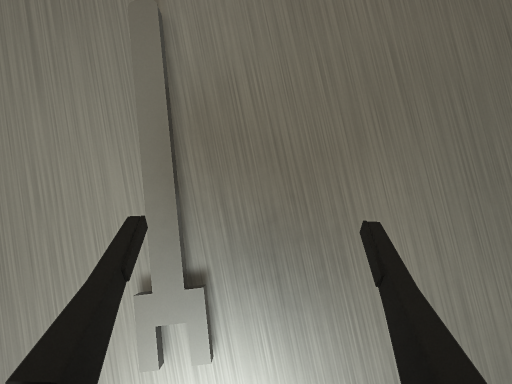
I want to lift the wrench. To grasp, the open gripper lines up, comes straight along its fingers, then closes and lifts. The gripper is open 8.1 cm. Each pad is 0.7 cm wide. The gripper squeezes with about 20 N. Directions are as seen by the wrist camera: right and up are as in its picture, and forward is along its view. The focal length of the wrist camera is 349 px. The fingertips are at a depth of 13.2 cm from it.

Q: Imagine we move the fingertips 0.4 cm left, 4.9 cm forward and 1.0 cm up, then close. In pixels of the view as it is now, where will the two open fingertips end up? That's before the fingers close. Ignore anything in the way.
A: (168, 194) and (323, 197)

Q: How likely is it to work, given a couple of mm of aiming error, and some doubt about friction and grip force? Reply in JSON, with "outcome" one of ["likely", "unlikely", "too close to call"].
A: {"outcome": "unlikely"}

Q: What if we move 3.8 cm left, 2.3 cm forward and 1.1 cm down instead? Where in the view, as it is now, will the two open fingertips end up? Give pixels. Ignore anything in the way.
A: (77, 242) and (259, 246)

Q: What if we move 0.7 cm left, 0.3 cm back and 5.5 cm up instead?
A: (126, 73) and (345, 79)

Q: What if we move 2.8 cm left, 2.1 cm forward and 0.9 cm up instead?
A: (97, 196) and (282, 200)
